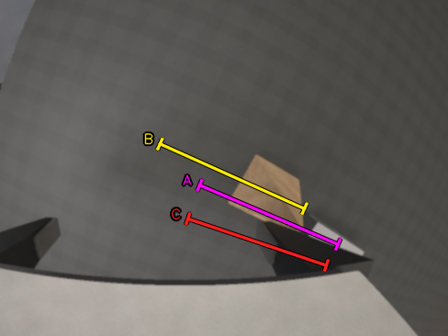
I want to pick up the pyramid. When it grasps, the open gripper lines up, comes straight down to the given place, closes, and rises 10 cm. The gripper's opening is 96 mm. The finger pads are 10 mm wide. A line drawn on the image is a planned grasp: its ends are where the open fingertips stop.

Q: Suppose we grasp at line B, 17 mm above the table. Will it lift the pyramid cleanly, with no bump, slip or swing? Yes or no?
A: Yes
